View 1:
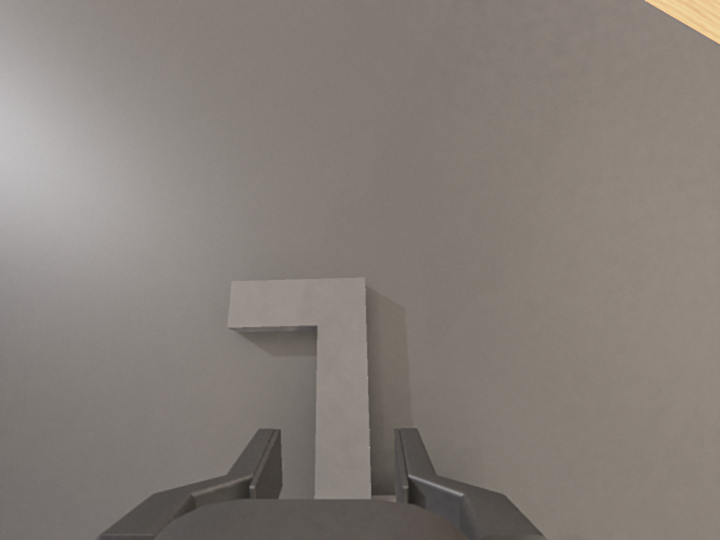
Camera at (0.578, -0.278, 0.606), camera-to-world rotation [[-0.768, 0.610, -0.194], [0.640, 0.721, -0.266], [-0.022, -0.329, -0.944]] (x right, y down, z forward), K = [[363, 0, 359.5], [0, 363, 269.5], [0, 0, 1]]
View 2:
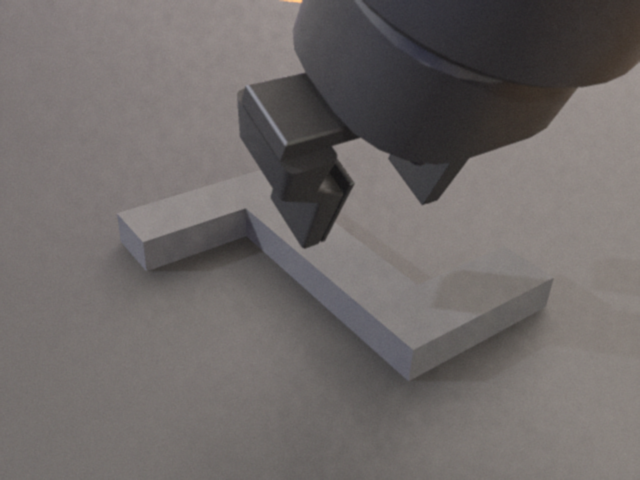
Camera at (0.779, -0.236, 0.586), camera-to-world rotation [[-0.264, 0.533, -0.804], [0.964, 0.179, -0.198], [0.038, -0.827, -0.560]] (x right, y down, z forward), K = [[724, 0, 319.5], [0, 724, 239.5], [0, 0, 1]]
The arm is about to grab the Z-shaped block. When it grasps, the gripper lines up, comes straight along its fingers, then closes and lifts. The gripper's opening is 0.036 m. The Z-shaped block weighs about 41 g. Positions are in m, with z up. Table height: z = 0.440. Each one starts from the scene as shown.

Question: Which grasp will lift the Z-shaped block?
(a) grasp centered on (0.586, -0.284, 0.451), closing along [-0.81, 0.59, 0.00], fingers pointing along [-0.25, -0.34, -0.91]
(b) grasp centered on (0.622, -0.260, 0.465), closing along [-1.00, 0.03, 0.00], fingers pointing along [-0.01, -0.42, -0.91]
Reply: (a)

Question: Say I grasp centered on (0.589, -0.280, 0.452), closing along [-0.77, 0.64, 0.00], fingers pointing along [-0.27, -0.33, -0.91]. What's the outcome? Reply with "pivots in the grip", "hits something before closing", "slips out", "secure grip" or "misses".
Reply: secure grip

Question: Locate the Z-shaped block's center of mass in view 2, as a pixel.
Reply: (325, 258)

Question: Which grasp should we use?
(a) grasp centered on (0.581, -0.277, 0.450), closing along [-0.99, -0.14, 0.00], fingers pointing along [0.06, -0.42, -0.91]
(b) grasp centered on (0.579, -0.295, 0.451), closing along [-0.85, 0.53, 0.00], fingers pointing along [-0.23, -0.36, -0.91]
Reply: (b)

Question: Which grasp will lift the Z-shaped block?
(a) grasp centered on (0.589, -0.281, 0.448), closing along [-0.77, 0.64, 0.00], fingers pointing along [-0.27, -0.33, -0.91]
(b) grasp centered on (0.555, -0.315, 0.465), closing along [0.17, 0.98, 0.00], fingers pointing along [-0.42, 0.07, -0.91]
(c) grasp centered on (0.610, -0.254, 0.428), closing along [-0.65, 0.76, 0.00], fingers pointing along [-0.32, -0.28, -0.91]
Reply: (a)

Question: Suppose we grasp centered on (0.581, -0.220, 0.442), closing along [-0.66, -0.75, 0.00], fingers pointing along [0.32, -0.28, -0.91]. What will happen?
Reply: A finger hits the table on the way in.
